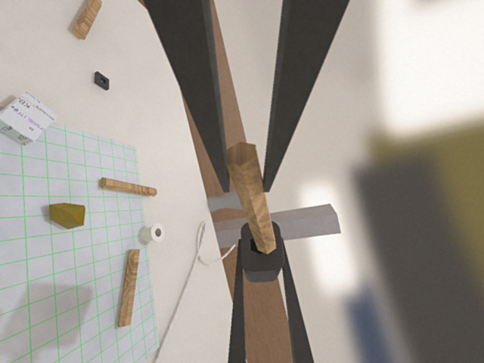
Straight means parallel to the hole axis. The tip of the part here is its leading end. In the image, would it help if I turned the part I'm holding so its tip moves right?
No

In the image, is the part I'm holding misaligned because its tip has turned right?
Yes

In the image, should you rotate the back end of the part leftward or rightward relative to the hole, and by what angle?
Rightward, 10°

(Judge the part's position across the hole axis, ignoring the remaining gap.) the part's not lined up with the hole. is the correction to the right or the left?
to the left

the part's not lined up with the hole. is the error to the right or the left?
to the right

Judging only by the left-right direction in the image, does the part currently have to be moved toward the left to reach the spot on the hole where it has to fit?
Yes

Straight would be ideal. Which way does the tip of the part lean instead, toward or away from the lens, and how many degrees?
Toward the lens, 5°

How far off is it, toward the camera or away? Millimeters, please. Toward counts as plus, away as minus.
+2.0 mm

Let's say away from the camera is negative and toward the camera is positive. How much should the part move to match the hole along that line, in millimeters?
-2.0 mm

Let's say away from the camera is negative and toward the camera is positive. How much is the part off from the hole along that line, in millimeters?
+2.0 mm
